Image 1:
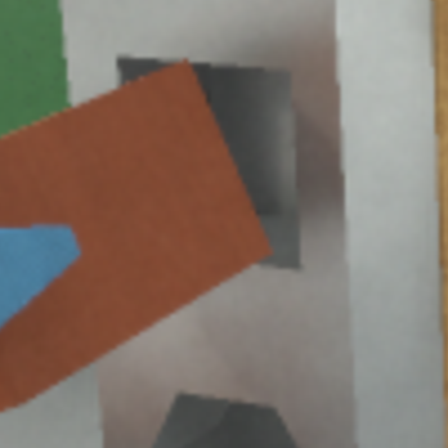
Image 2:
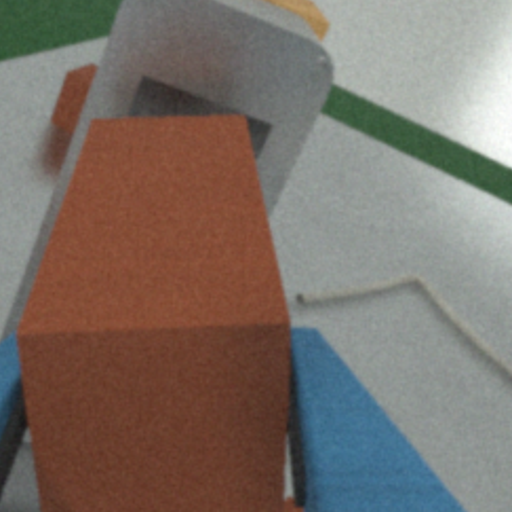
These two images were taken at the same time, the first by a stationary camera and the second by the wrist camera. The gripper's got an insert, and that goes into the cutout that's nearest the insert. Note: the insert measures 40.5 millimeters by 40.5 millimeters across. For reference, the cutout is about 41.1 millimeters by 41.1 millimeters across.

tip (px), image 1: [151, 187]
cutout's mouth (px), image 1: [208, 163]
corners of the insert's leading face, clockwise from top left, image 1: [32, 123], [187, 58], [272, 252], [116, 308]
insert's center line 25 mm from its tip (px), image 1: [82, 222]
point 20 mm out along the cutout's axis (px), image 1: [153, 187]
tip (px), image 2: [171, 185]
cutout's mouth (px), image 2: [183, 160]
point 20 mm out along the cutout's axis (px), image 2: [180, 189]
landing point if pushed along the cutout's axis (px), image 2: [174, 160]
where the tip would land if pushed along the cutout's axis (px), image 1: [198, 166]
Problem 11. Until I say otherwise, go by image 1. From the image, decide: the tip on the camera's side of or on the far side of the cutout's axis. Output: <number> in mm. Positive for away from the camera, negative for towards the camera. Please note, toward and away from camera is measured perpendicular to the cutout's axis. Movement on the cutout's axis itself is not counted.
3
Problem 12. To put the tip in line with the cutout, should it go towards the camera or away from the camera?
towards
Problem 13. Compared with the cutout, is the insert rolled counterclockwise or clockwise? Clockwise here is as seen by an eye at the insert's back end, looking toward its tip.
counterclockwise
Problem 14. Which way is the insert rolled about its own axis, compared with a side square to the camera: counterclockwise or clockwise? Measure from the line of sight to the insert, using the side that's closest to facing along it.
clockwise
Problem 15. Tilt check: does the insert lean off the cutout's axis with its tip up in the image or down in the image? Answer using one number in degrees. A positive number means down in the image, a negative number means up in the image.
-2
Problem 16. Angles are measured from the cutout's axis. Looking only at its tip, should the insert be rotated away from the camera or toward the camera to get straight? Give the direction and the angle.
Toward the camera, 2°
